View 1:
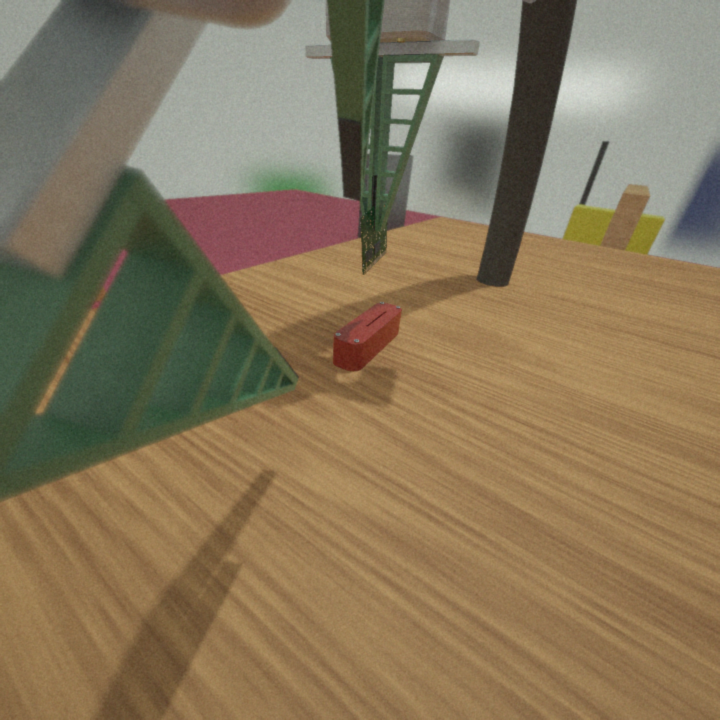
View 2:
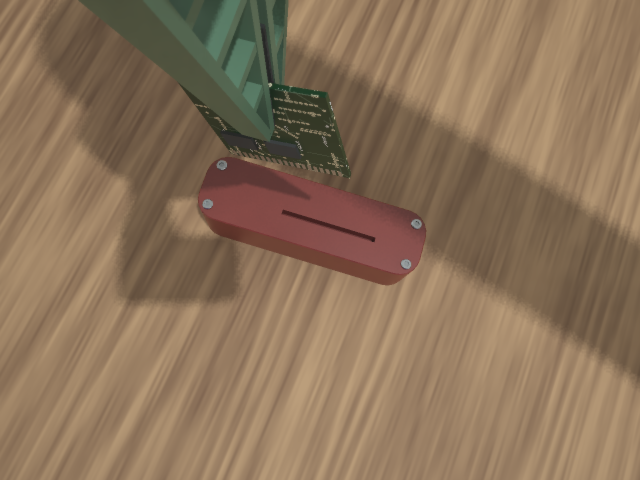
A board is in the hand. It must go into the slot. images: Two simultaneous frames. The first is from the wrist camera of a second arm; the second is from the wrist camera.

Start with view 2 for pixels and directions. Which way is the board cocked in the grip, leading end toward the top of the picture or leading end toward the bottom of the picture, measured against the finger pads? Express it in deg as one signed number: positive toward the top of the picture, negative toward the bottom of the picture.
1
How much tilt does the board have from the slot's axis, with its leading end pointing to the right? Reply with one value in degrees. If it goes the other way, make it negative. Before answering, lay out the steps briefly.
Leading end at (289, 163)
10 mm back along its center line: (282, 150)
If it were straight, that would be at (290, 151)
The difference has a component of 8.1 px to the left
At about 3.29 px/mm, that's 8.1 / 3.29 = 2.5 mm
Its rear end leans asin(2.5 / 10) = 14° that way, so its leading end points to the right
=> 14
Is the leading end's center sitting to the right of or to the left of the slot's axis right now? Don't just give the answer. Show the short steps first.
Leading end at (289, 163), slot at (328, 225)
Gap along the axis ≈ 58.6 mm
Pushed straight in, it lands at (287, 215)
Its miss has a component of 42.0 px to the left
Scale that way ≈ 2.34 px/mm
Offset = 42.0 / 2.34 = 17.9 mm
=> Left
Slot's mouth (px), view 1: (376, 318)
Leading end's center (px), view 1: (374, 263)
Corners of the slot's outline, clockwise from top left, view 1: (365, 326), (385, 311), (387, 311), (367, 326)
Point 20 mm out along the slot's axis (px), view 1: (378, 299)
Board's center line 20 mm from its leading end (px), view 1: (374, 240)
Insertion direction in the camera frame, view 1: [-0.07, 0.84, 0.53]
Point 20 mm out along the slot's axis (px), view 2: (332, 212)
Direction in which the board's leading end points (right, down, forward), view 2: [0.17, 0.29, 0.94]
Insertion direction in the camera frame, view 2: [-0.07, 0.24, 0.97]
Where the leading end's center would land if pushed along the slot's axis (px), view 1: (369, 325)
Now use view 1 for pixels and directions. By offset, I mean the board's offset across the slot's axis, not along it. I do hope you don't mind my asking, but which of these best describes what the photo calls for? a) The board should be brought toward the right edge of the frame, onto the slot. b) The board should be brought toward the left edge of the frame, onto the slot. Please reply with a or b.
a
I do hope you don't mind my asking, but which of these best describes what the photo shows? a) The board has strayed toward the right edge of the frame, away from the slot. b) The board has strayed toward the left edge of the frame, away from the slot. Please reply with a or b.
b
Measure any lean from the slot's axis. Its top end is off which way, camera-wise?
Toward the camera.
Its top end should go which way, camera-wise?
Away from the camera.
